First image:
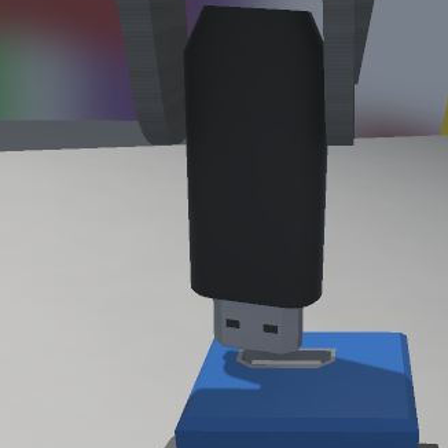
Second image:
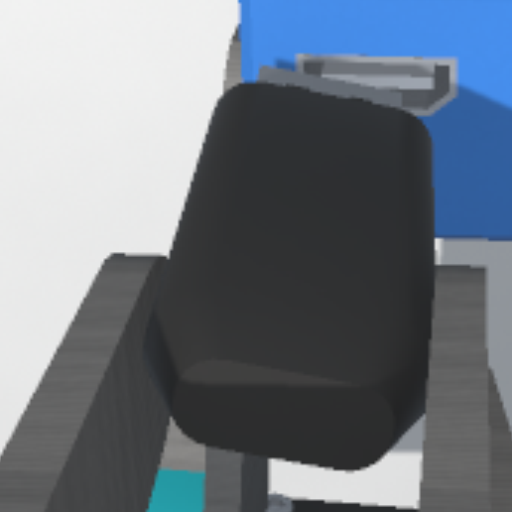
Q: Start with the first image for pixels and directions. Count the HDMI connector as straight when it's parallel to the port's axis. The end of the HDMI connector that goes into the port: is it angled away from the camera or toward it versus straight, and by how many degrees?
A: Toward the camera, 2.3°

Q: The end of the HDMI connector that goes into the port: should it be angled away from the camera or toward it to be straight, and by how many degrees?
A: Away from the camera, 2.3°

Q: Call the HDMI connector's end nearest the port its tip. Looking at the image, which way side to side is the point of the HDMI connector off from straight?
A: Left

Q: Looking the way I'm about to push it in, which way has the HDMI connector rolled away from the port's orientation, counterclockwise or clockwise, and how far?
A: Clockwise, 11.7°.

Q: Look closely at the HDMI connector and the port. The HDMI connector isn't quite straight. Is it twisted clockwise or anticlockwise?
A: clockwise

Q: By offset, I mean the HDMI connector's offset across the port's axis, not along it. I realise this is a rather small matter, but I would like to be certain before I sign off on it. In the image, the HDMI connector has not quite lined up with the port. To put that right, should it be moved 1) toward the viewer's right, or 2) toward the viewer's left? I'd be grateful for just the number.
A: 1

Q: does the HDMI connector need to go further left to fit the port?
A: no
